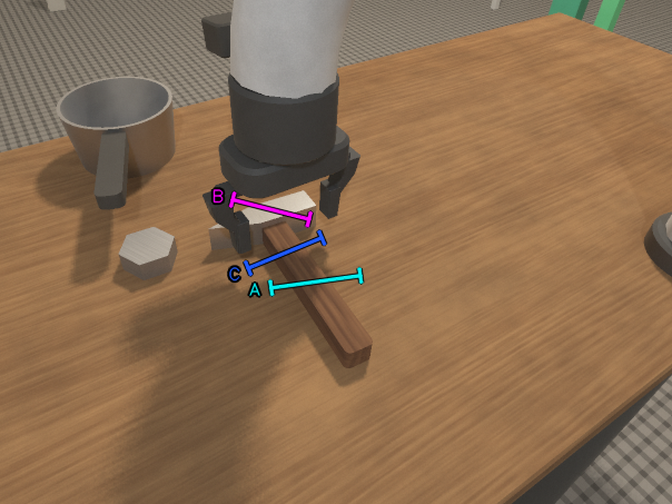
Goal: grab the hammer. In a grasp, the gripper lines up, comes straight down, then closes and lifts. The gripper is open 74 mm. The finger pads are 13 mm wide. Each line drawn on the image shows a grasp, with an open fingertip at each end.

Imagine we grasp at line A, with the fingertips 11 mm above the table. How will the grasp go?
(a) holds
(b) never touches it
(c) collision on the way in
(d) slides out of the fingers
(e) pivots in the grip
e
